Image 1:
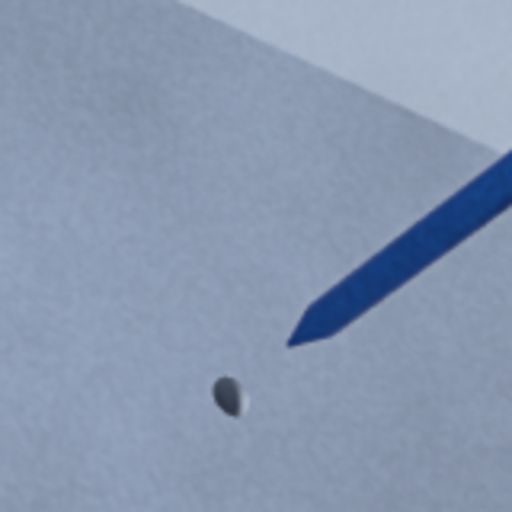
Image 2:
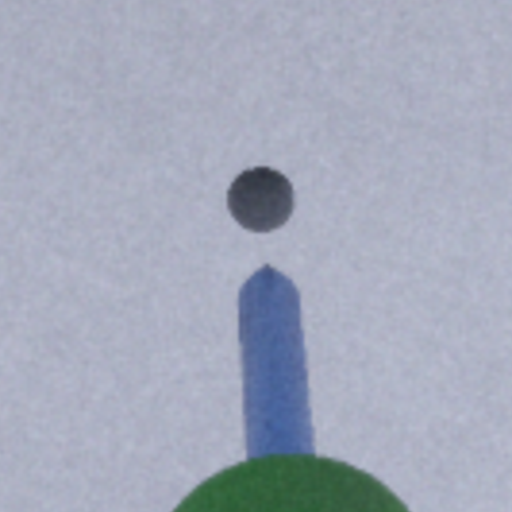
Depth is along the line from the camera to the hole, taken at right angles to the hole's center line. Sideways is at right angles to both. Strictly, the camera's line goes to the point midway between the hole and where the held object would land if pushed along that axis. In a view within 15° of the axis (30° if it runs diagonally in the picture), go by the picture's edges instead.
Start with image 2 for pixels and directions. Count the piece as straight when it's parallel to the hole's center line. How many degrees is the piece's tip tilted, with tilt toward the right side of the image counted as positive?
-2°
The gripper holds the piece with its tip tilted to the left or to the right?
The tip is tilted to the left.
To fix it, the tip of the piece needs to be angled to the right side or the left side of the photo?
It needs to be angled to the right side.
